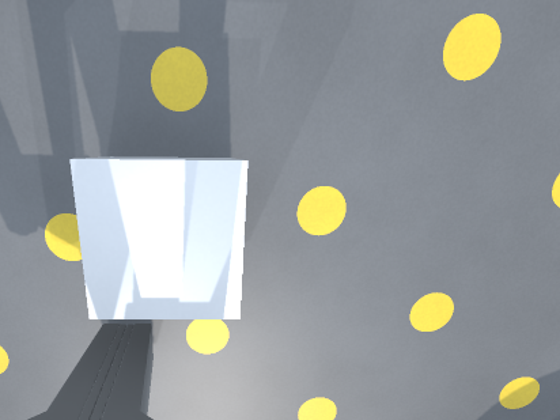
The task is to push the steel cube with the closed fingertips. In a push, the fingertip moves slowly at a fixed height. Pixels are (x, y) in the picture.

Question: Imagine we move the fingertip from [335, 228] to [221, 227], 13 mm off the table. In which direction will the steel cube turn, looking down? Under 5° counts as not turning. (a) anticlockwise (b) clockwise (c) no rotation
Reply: c
